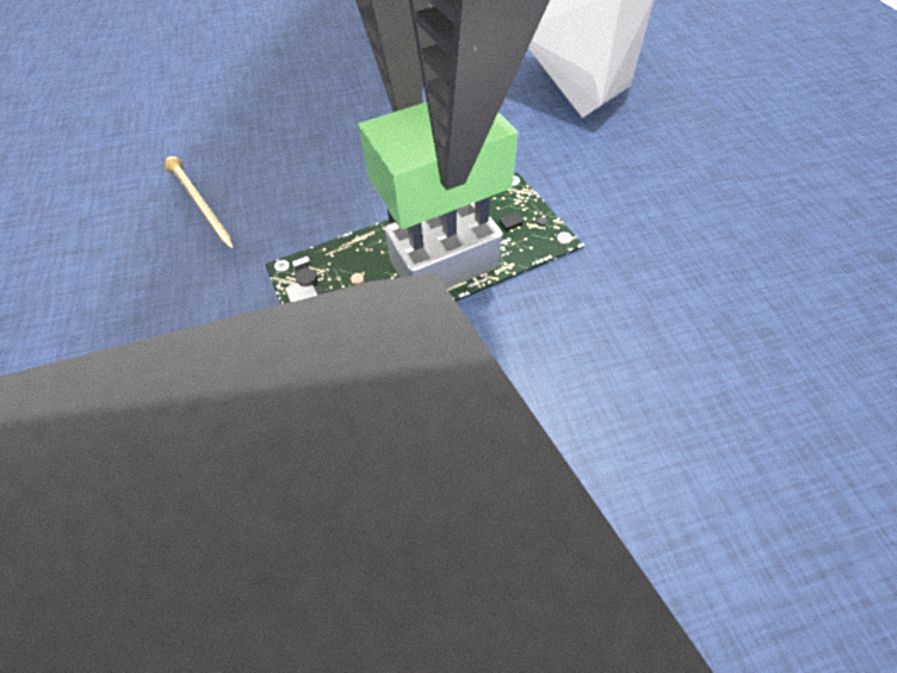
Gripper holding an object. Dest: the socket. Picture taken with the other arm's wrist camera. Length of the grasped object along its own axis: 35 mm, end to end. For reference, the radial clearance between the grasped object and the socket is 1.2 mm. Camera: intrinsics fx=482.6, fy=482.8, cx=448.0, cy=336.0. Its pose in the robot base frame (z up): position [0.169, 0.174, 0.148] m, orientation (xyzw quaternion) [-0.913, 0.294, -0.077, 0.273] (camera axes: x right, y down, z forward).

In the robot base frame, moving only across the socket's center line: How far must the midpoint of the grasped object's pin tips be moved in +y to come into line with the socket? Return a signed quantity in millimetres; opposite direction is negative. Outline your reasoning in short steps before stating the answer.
Move right ≈ 0.4 mm, along [0.84, -0.55, 0.00]
Move away from the camera ≈ -0.2 mm, along [0.55, 0.84, 0.00]
y: 0.4 × -0.55 + -0.2 × 0.84 = -0.4 mm
Answer: -0.4
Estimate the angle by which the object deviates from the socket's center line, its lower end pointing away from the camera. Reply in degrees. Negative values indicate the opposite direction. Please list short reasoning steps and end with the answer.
If it were straight, the object would be seen about 46° from end-on
It's seen about 46° from end-on
Its upper end leans 46 - 46 = 0°
Answer: 0
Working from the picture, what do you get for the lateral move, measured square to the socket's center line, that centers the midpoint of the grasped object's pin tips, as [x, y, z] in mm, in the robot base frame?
[0.3, -0.4, 0.0]
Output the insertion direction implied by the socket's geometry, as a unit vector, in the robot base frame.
[0.00, 0.00, -1.00]
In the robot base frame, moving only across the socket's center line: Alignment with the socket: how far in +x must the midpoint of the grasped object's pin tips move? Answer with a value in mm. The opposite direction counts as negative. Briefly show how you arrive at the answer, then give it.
Move right ≈ 0.4 mm, along [0.84, -0.55, 0.00]
Move away from the camera ≈ -0.2 mm, along [0.55, 0.84, 0.00]
x: 0.4 × 0.84 + -0.2 × 0.55 = 0.2 mm
Answer: 0.2
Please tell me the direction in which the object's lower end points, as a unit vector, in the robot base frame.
[0.01, 0.00, -1.00]
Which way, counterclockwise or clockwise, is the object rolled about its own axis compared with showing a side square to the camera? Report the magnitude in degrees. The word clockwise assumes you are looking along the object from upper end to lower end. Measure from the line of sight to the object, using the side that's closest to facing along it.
counterclockwise, 25 degrees
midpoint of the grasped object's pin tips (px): (441, 221)
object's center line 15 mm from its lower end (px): (439, 185)
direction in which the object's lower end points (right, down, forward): [0.03, 0.54, 0.84]
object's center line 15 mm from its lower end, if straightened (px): (440, 185)
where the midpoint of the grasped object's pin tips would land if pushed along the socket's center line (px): (441, 229)
